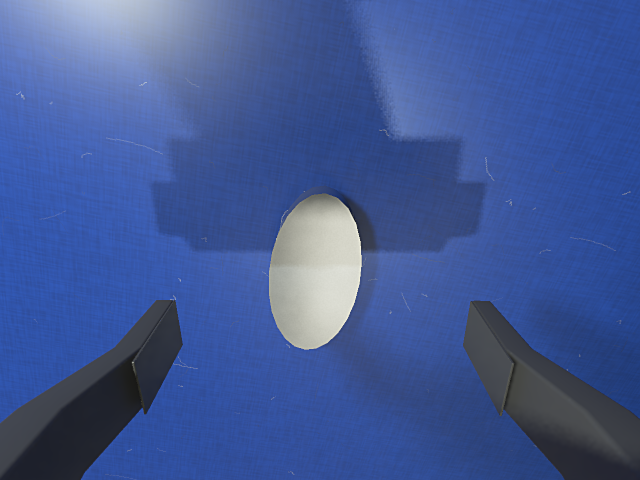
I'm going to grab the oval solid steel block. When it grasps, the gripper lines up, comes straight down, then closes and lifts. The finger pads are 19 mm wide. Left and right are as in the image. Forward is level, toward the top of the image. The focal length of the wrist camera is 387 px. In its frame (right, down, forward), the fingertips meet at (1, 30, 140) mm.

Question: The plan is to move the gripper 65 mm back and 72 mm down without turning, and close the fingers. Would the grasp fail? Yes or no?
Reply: Yes
